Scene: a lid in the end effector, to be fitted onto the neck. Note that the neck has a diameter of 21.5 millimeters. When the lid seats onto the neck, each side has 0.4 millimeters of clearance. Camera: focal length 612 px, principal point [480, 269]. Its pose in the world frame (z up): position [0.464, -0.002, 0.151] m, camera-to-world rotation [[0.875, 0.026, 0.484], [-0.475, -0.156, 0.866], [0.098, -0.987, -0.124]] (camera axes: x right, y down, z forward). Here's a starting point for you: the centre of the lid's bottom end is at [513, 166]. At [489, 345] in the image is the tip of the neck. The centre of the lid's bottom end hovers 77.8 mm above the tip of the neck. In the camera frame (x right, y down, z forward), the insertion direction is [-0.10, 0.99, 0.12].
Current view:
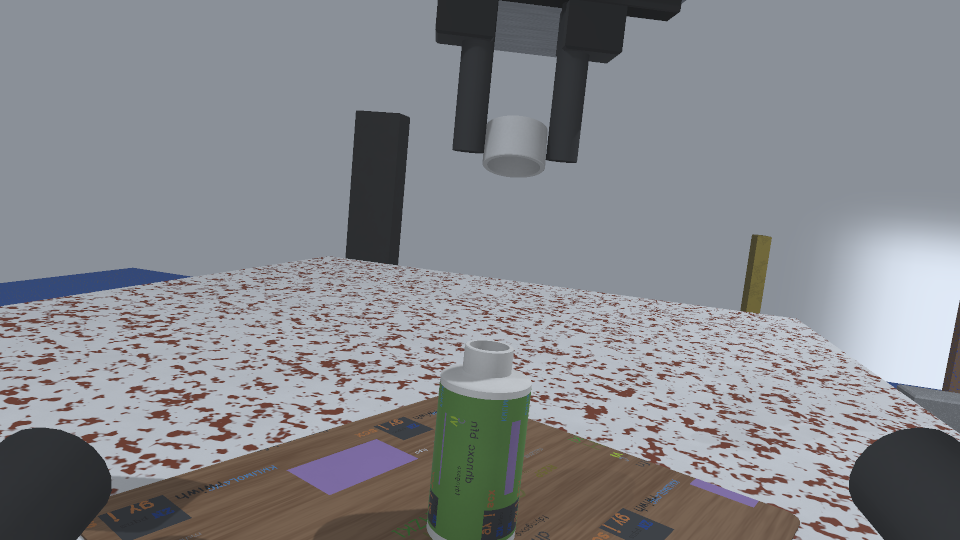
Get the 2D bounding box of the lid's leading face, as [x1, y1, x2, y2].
[482, 154, 545, 177]

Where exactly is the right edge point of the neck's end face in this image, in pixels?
[513, 348]

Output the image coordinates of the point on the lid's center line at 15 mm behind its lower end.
[516, 133]

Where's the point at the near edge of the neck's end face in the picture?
[488, 351]

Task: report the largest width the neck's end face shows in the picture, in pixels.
47 px

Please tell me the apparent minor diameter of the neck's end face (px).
12 px

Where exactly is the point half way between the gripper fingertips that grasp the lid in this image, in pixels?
[514, 156]

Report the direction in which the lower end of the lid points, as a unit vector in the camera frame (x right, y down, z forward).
[-0.09, 0.98, -0.20]

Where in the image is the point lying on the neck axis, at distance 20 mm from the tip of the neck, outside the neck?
[494, 300]

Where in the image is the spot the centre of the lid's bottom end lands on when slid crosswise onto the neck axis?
[508, 166]

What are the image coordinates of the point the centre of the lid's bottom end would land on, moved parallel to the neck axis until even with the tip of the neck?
[494, 347]

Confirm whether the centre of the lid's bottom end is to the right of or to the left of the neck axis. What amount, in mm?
right, 2.4 mm

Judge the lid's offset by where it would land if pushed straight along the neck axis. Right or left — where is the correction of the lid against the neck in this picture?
Left

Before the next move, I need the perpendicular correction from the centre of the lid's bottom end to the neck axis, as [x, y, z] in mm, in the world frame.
[-1.2, 2.6, 0.0]

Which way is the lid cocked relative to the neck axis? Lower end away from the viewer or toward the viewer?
toward

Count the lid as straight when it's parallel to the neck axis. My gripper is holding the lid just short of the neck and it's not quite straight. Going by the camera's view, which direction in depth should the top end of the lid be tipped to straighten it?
Toward the camera

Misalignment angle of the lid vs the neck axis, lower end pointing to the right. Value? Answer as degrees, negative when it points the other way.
1

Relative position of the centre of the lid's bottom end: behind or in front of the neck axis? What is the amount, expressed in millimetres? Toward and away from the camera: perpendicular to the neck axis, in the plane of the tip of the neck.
in front, 1.6 mm

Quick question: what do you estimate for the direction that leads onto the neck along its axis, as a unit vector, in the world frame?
[0.00, 0.00, -1.00]
